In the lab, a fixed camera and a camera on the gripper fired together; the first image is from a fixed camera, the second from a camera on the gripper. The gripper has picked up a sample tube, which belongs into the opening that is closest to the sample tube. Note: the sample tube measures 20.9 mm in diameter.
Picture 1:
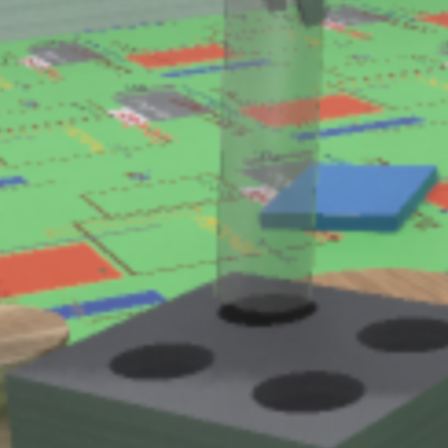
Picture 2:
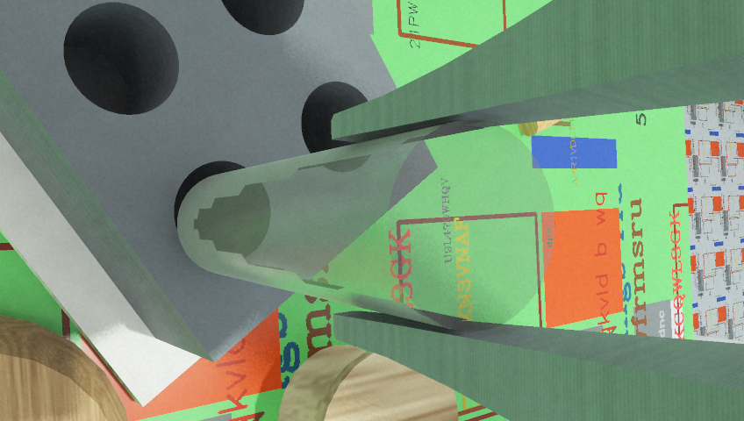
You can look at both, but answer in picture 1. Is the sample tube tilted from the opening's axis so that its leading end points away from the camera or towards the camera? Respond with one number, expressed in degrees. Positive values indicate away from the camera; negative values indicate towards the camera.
-2.6
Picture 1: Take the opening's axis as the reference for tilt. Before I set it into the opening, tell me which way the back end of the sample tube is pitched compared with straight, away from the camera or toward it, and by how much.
Away from the camera by 2.6°
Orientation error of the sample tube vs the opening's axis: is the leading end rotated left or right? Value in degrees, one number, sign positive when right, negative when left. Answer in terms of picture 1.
-6.0
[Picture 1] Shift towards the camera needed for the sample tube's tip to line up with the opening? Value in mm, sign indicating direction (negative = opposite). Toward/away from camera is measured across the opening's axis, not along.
+2.4
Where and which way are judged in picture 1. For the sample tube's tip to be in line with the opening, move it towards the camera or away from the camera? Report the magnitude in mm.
Towards, 2.4 mm
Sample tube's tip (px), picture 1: (263, 301)
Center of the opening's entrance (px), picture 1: (267, 309)
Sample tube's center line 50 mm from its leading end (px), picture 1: (272, 73)
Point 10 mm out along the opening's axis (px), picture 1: (264, 265)
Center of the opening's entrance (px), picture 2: (224, 212)
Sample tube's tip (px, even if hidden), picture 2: (226, 223)
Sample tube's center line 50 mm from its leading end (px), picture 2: (334, 224)
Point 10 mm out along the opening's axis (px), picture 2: (245, 210)
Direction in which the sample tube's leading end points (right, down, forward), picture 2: [-0.49, 0.01, 0.87]
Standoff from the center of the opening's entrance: 1.2 mm
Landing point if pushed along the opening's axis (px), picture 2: (224, 223)
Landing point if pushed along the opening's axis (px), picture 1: (263, 306)
